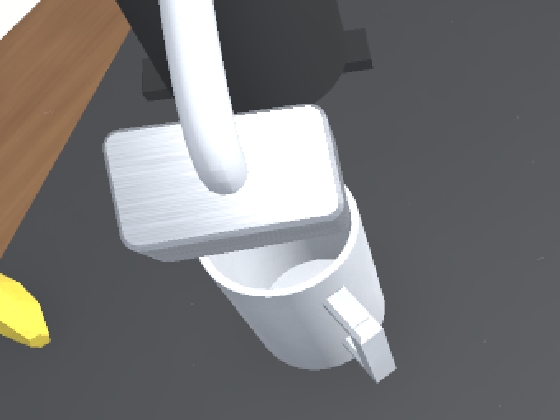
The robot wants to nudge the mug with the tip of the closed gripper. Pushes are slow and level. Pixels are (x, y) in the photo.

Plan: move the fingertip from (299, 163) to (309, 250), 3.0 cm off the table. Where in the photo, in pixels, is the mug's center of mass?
(312, 287)

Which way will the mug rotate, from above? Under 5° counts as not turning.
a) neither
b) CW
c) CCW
a
